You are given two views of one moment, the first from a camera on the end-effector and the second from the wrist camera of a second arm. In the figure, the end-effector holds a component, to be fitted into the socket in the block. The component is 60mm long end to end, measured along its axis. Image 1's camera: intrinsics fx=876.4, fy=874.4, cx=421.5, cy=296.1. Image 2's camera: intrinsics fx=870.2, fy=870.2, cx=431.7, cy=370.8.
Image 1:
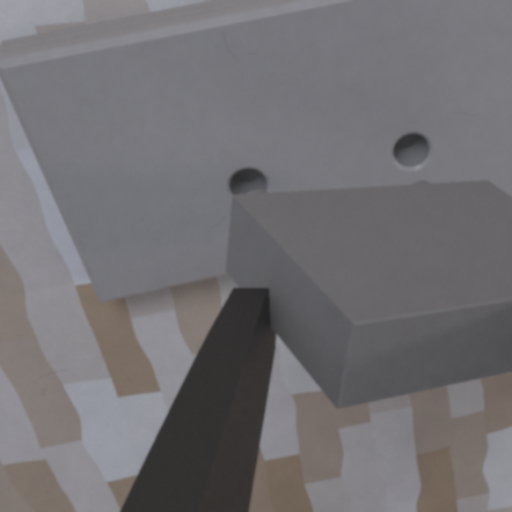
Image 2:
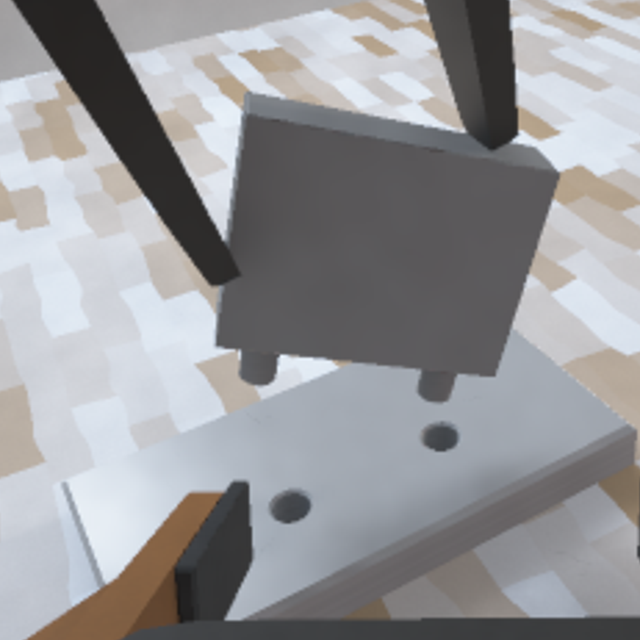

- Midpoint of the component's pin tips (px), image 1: [340, 200]
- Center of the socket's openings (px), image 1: [331, 169]
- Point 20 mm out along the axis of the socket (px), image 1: [342, 210]
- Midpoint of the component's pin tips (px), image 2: [347, 386]
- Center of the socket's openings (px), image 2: [368, 469]
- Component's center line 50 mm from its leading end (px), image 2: [394, 178]
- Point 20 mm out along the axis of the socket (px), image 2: [358, 407]
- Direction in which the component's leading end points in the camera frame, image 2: [-0.24, 0.84, 0.48]
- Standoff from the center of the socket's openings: 23.3 mm
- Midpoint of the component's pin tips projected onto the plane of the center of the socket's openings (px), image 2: [359, 459]
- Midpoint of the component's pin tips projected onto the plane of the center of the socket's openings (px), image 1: [327, 153]
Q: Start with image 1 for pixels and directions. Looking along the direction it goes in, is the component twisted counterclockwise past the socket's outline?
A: No.
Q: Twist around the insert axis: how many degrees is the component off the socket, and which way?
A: 20°, clockwise
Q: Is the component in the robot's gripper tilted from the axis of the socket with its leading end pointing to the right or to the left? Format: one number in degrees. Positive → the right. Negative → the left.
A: -20
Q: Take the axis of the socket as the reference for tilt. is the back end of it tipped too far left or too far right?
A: right
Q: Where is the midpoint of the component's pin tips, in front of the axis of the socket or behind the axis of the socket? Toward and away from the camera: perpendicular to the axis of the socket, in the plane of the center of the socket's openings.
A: In front
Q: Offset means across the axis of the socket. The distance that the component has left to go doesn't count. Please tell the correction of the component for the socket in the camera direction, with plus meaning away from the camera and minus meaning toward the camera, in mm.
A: +4.6 mm
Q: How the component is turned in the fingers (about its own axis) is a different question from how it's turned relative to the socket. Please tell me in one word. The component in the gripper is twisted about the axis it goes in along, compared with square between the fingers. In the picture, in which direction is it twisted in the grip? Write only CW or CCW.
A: CW
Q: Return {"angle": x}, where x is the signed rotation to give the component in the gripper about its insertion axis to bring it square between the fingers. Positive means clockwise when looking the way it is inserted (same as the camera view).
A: {"angle": -13}
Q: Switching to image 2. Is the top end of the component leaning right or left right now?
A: Right
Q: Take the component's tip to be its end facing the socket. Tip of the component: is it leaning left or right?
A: Left.
